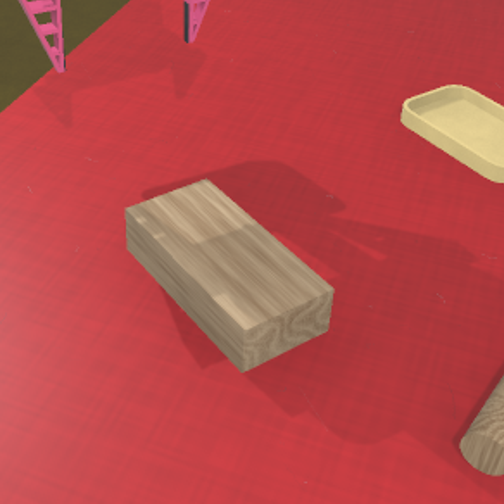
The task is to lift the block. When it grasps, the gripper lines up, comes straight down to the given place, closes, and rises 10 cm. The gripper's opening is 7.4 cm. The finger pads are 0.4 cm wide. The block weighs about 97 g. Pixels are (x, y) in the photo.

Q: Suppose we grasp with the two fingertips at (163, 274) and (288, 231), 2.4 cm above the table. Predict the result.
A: It's held firmly, and lifts cleanly.
